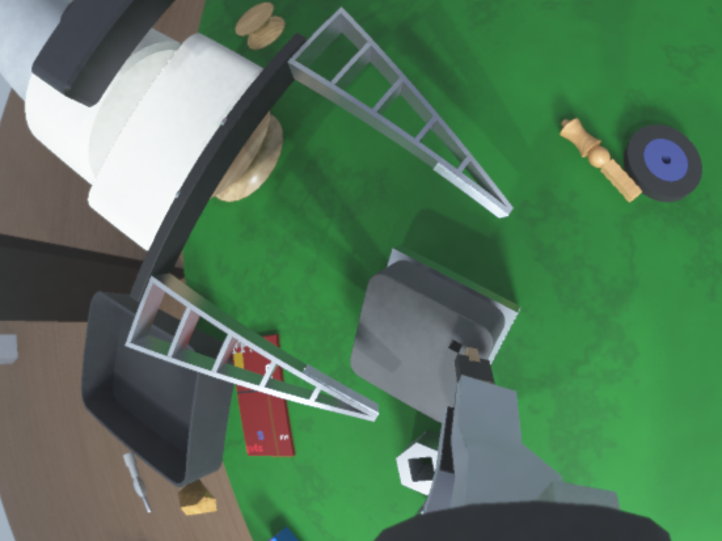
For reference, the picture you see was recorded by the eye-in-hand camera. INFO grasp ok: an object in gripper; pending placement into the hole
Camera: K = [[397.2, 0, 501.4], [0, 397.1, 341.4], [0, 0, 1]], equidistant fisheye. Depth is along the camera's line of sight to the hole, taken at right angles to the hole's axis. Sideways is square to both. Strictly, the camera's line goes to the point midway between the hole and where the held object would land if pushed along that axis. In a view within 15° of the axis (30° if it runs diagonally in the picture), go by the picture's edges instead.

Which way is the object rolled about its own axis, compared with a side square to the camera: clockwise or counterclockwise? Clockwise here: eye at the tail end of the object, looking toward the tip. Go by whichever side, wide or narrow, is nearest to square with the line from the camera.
Clockwise
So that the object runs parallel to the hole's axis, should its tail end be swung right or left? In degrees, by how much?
Left, 27°
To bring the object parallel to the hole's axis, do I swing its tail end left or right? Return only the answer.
Left
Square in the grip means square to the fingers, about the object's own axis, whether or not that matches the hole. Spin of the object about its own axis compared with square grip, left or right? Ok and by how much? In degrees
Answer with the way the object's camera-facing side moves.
Hard to tell from this view: probably between 11° left and 24° right. I'd look again from closer, or from another side.
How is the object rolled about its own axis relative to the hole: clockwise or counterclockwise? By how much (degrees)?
Unclear from this view: probably between 22° clockwise and 14° counterclockwise. A closer look or another angle would help.
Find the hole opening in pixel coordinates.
(455,346)
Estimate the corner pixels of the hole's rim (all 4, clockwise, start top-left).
(451,338), (462,344), (458,353), (447,348)
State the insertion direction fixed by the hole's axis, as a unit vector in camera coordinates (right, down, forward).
[0.26, -0.46, 0.85]
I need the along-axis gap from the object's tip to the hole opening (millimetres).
2 mm
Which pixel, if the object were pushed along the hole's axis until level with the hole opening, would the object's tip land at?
(471,349)
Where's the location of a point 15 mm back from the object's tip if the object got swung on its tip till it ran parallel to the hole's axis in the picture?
(458,369)
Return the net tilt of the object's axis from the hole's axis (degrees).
27°
